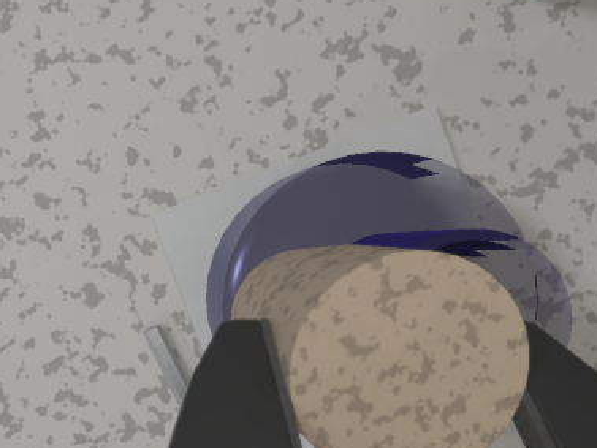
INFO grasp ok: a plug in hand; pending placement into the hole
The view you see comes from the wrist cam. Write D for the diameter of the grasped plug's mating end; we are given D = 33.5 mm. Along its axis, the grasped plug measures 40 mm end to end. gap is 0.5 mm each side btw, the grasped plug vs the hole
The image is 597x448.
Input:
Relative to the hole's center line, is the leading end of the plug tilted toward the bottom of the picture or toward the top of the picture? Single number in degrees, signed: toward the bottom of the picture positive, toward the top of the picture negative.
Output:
-3.8
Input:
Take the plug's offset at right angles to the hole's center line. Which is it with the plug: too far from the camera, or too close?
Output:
Too close to the camera, 36.1 mm.
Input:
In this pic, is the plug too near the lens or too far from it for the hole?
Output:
Too near
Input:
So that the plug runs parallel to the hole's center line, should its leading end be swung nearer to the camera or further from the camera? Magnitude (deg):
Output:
Further, 7.7°
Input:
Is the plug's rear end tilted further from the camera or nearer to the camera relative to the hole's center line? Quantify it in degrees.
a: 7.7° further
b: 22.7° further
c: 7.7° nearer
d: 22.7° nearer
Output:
a
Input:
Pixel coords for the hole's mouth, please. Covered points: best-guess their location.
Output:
(471, 322)
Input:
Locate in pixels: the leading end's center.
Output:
(299, 317)
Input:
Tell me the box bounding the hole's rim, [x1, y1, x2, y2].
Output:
[385, 240, 559, 404]
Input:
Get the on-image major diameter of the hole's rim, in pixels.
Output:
175 px
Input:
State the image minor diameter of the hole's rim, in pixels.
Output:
163 px
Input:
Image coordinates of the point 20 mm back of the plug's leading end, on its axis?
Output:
(345, 339)
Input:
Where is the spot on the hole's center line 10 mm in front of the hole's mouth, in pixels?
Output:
(499, 328)
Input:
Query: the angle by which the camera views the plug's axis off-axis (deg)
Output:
24.9°
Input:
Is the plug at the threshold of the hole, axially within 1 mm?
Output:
No
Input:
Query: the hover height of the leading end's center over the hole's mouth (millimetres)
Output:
7.2 mm
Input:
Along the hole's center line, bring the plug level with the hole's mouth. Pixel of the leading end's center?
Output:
(289, 314)
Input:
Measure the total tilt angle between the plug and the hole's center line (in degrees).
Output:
8.6°
